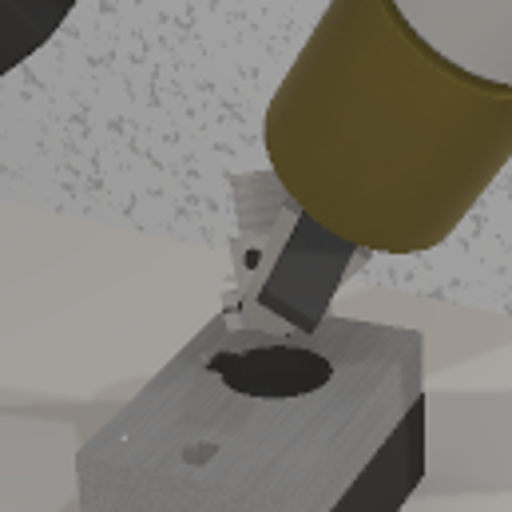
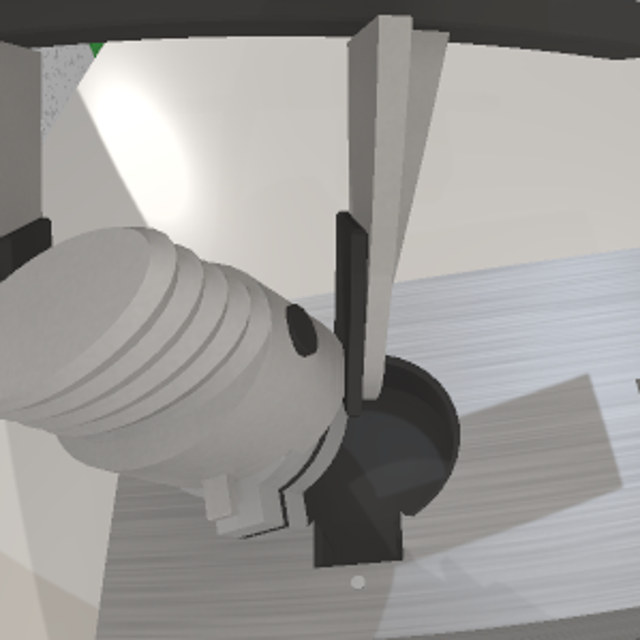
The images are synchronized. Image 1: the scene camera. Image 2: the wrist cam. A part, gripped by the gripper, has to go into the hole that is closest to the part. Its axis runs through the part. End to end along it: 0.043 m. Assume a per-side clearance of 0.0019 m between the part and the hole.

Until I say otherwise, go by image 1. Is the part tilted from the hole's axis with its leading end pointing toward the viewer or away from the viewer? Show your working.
If it were straight, the part would be seen about 64° from end-on
It's seen about 87° from end-on
Its top leans 87 - 64 = 23° away from the viewer, so its leading end points toward the viewer
=> toward
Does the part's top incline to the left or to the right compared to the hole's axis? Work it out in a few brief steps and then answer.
Leading end at [287, 322]
30 mm back along its center line: [269, 218]
If it were straight, that would be at [284, 226]
The difference has a component of 14.0 px to the left
At about 3.52 px/mm, that's 14.0 / 3.52 = 4.0 mm
Its top leans asin(4.0 / 30) = 8° that way, so its leading end points to the right
=> left
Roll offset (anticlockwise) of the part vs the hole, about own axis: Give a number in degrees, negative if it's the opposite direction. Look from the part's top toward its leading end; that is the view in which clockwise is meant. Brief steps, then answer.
Across its leading end, its midline runs from [240, 329] to [334, 316]
Matched to the hole, that would run from [242, 328] to [332, 316]
So it's rolled about 4° anticlockwise
=> +4
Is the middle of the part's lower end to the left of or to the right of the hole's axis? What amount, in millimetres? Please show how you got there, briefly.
Leading end at [287, 322], hole at [276, 371]
Gap along the axis ≈ 10.5 mm
Pushed straight in, it lands at [288, 355]
Its miss has a component of 12.4 px to the right
Scale that way ≈ 3.44 px/mm
Offset = 12.4 / 3.44 = 3.6 mm
=> right, 3.6 mm
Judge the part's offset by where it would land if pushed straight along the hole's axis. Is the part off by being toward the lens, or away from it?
Away from the lens, 10.0 mm.
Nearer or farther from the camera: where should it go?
nearer
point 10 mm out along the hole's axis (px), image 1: [275, 340]
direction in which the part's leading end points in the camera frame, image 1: [0.15, 0.96, 0.23]
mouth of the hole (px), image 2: [354, 438]
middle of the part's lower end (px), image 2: [268, 415]
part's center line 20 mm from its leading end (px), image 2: [180, 379]
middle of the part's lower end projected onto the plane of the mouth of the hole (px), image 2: [286, 451]
